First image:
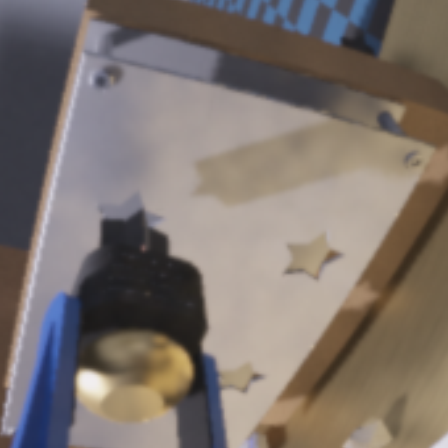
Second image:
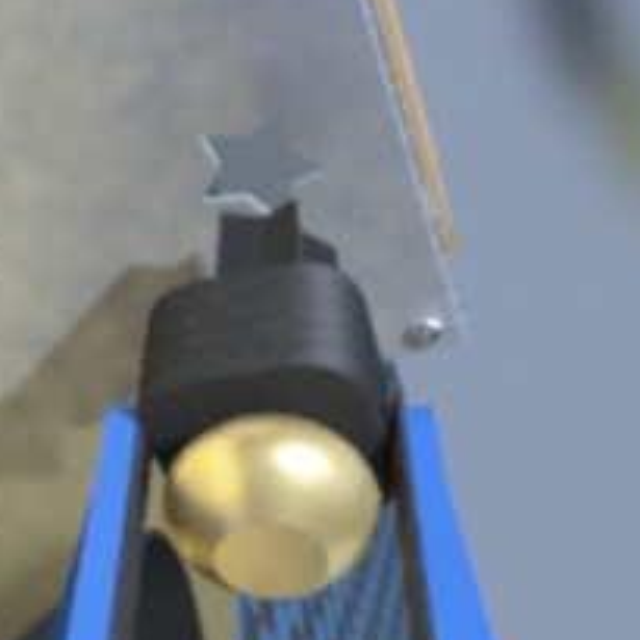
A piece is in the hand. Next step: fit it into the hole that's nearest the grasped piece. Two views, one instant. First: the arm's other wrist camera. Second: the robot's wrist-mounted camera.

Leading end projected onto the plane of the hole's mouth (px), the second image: (271, 195)
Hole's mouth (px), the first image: (128, 221)
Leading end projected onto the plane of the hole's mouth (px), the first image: (131, 206)

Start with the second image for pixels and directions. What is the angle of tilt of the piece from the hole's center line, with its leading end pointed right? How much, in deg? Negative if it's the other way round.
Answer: 0
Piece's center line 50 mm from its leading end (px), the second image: (271, 544)
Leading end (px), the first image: (131, 234)
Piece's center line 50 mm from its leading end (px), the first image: (131, 396)
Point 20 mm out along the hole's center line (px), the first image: (128, 270)
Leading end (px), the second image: (271, 243)
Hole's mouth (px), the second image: (258, 170)

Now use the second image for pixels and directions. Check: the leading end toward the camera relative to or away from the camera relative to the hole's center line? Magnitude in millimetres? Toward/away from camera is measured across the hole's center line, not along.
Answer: Away, 4.7 mm

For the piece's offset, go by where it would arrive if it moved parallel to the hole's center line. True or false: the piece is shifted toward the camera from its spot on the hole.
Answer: False
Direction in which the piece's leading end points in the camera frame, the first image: [0.00, -0.57, 0.82]
